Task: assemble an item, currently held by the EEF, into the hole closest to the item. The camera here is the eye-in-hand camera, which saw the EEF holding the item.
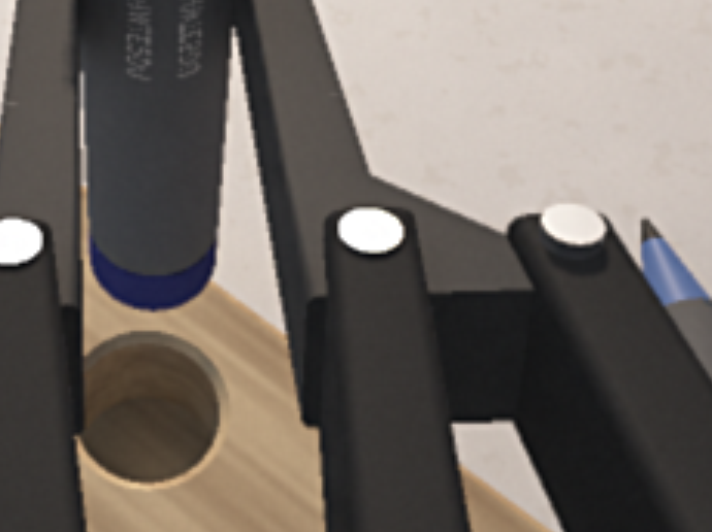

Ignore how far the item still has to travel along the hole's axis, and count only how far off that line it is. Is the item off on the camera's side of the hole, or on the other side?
the other side

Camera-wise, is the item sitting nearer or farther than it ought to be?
farther

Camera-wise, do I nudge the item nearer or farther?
nearer
